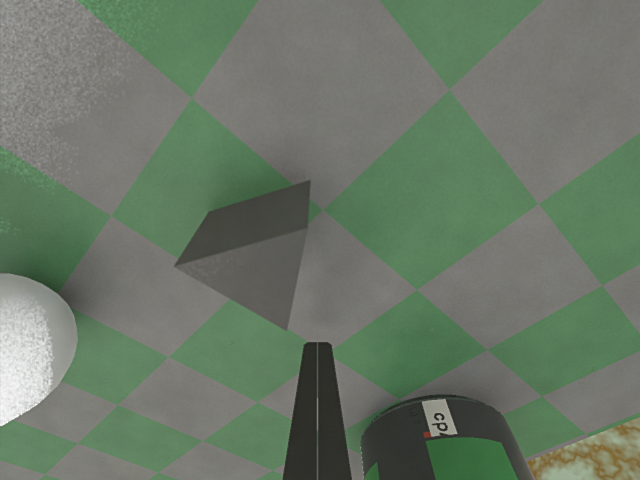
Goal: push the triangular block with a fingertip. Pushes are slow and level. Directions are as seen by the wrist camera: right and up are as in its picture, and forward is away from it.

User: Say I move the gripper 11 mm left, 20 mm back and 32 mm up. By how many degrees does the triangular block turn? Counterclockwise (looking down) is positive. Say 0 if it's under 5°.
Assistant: 0
